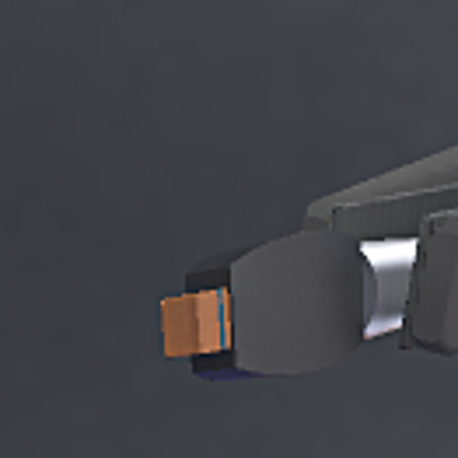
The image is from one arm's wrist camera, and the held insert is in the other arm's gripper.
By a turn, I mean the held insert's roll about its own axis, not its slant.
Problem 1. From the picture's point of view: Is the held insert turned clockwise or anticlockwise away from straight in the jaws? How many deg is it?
anticlockwise, 15 degrees
